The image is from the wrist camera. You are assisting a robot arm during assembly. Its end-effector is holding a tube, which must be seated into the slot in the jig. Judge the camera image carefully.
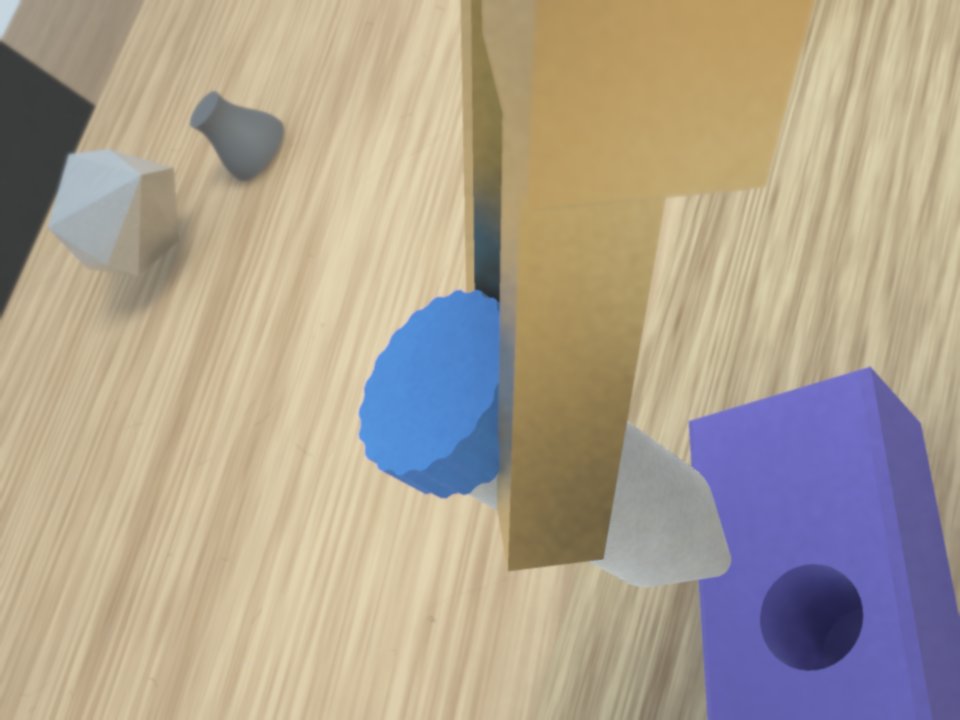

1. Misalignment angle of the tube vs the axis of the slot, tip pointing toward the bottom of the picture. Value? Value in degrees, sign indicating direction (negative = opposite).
+1

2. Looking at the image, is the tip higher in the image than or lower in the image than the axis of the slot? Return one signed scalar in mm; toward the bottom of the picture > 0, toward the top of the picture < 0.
+4.1

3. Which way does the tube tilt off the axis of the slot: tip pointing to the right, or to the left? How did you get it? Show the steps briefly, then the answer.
Tip at (717, 561)
50 mm back along its center line: (492, 418)
If it were straight, that would be at (504, 423)
The difference has a component of 12.9 px to the left
At about 7.5 px/mm, that's 12.9 / 7.5 = 1.7 mm
Its rear end leans asin(1.7 / 50) = 2° that way, so its tip points to the right
=> Right
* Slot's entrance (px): (810, 616)
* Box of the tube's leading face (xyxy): [703, 546, 731, 576]
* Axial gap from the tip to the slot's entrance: 40.0 mm
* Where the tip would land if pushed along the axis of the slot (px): (831, 635)
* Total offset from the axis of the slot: 5.1 mm
